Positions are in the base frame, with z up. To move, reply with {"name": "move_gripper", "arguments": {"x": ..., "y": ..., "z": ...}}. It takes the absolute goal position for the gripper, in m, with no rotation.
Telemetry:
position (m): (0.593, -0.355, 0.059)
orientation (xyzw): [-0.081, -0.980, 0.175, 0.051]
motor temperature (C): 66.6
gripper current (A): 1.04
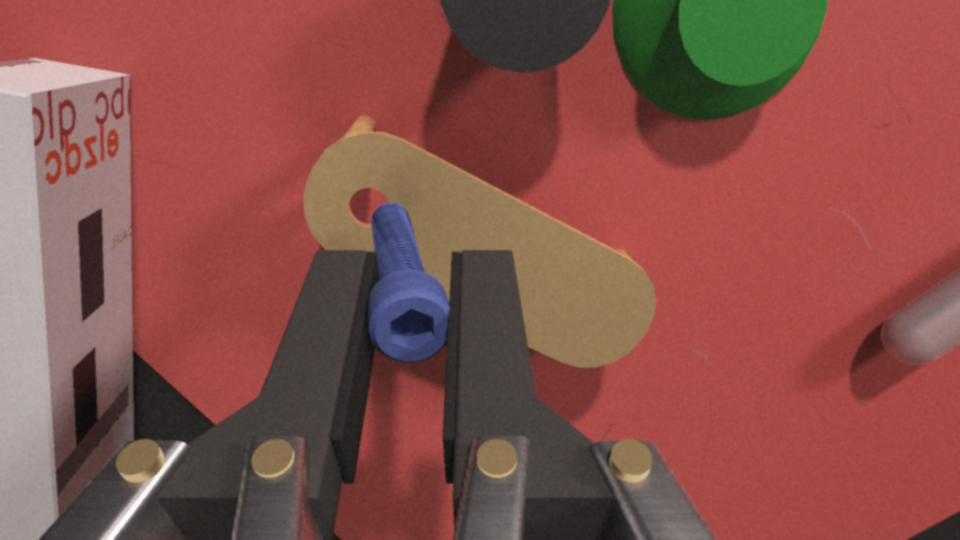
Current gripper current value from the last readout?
1.04 A
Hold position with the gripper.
{"name": "move_gripper", "arguments": {"x": 0.593, "y": -0.355, "z": 0.059}}
